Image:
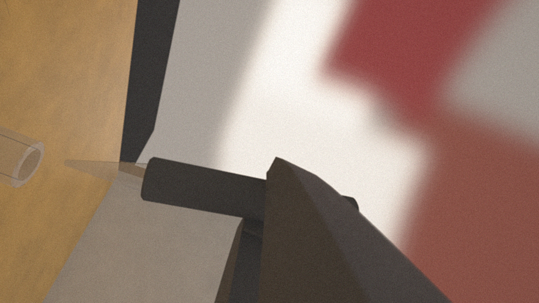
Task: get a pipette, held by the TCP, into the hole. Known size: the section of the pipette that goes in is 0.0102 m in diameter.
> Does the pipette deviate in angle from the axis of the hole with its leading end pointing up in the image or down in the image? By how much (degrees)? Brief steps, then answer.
Leading end at [65, 162]
50 mm back along its center line: [212, 190]
If it were straight, that would be at [203, 217]
The difference has a component of 28.5 px up in the image
At about 2.8 px/mm, that's 28.5 / 2.8 = 10.2 mm
Its back end leans asin(10.2 / 50) = 12° that way, so its leading end points down in the image
=> down, 12°

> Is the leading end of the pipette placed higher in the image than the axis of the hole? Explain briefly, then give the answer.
Leading end at [65, 162], hole at [29, 164]
Gap along the axis ≈ 9.1 mm
Pushed straight in, it lands at [37, 151]
Its miss has a component of 15.5 px up in the image
Scale that way ≈ 3.19 px/mm
Offset = 15.5 / 3.19 = 4.9 mm
=> yes
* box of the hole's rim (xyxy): [18, 149, 40, 180]
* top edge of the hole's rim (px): [38, 149]
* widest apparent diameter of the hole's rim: 37 px
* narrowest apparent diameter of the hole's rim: 13 px
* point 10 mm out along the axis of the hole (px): [60, 177]
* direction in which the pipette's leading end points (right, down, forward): [-0.95, -0.21, -0.21]
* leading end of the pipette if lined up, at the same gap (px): [57, 175]
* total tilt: 12°
